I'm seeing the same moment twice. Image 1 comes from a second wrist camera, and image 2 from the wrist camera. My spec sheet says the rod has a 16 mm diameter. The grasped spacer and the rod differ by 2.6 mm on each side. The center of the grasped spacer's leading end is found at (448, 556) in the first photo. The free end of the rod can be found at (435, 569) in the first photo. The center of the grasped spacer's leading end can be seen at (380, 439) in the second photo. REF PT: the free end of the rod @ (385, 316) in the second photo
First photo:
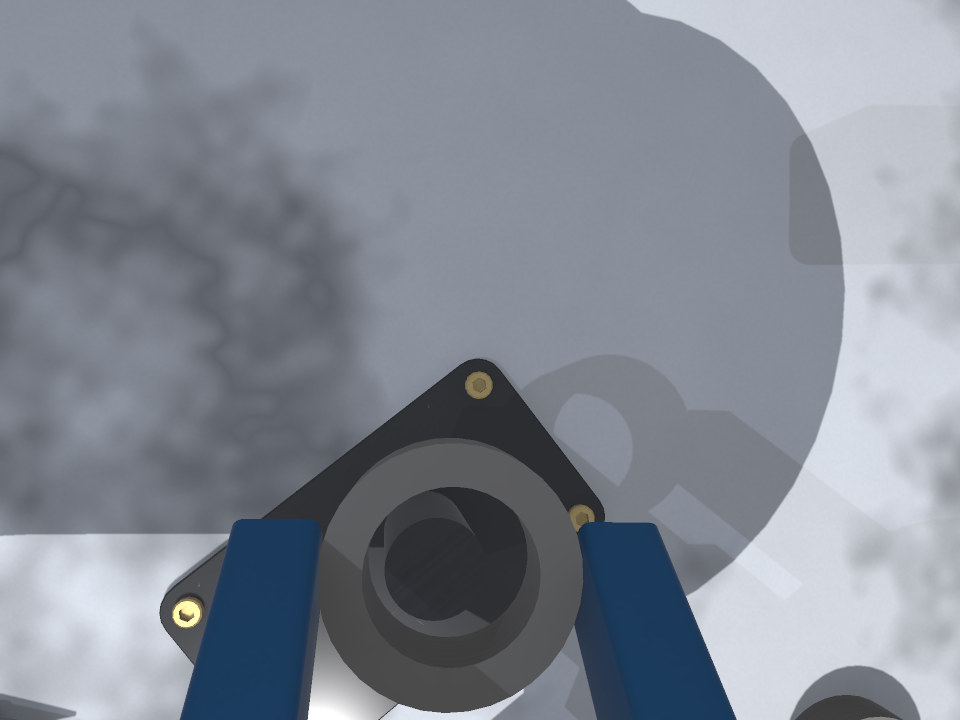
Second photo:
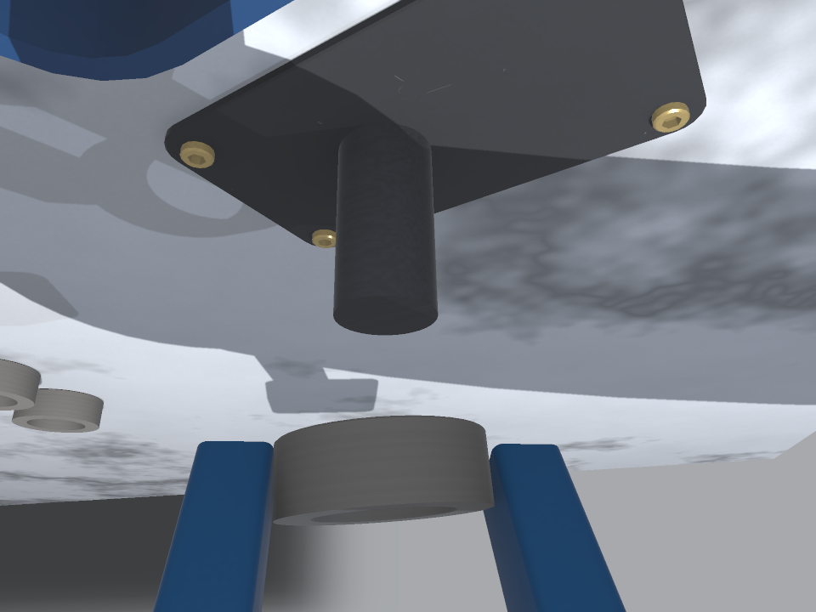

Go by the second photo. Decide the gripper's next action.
Swing the grasped spacer's back end 3° left, pivoting on its leading end. Move the grasped spacer 5.9 mm towards the camera. Then slide it straight on.
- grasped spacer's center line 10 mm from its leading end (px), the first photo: (451, 575)
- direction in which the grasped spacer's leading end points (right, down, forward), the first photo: [-0.08, 0.05, 1.00]
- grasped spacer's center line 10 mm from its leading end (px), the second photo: (384, 509)
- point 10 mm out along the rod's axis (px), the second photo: (386, 380)
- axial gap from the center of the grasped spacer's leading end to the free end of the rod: 17.5 mm
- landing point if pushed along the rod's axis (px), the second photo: (380, 330)
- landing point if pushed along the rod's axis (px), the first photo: (438, 530)
